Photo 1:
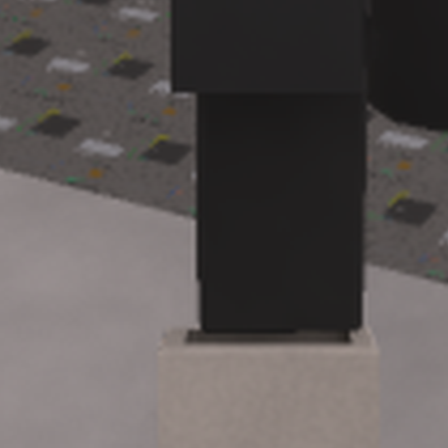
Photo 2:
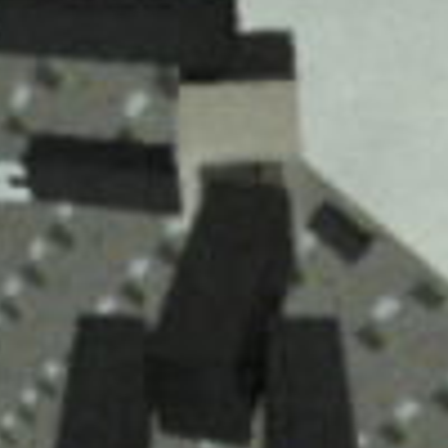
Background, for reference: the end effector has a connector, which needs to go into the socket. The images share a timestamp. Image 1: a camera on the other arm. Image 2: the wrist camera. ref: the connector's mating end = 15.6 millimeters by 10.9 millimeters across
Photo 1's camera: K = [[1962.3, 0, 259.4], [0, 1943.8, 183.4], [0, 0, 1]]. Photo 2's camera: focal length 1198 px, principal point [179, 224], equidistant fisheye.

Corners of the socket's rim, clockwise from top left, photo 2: [196, 164], [284, 160], [287, 242], [205, 246]
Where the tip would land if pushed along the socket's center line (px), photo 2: [253, 209]
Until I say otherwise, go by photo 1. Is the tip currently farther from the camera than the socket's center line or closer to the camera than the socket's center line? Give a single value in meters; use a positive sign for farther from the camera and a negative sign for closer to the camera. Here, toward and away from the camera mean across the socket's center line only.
0.001
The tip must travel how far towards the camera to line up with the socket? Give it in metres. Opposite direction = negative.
0.001
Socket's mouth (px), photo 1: [268, 336]
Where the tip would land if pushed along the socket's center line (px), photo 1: [278, 335]
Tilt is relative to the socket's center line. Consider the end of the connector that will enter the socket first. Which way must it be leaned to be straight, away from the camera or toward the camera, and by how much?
Toward the camera, 15°
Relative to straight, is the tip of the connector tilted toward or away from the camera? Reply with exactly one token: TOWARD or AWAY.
AWAY
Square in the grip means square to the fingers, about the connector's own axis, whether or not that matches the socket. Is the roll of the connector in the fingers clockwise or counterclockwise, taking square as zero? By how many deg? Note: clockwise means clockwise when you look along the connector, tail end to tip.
Counterclockwise, 8°
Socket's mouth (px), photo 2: [243, 204]
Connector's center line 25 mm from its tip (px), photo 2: [204, 374]
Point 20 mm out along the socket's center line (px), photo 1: [268, 132]
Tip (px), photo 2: [253, 221]
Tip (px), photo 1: [278, 313]
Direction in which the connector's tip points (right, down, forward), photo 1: [0.00, 0.95, 0.31]
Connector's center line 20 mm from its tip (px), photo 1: [279, 117]
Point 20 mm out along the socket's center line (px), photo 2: [245, 324]
